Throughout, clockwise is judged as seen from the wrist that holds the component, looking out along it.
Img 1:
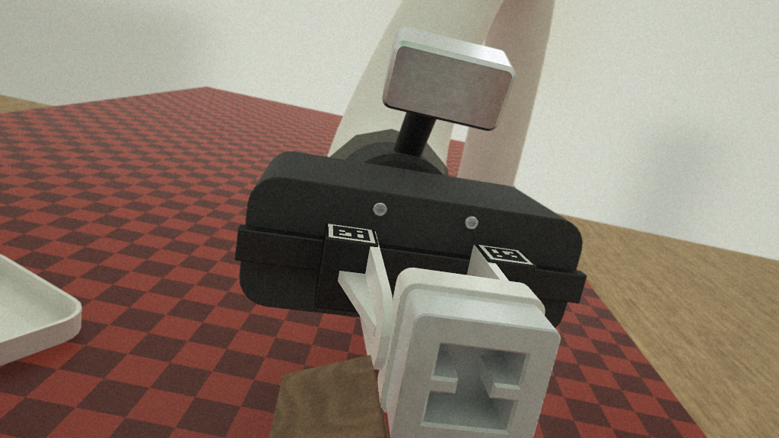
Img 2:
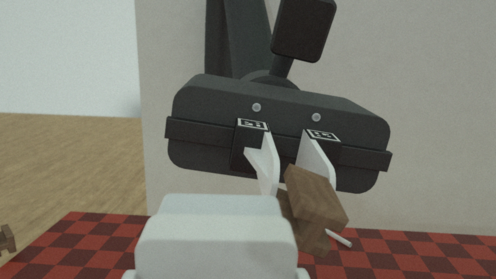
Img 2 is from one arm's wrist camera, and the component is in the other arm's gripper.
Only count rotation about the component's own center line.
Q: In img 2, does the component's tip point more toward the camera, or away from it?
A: Toward
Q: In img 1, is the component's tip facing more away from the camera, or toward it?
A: Away
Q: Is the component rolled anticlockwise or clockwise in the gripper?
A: Anticlockwise
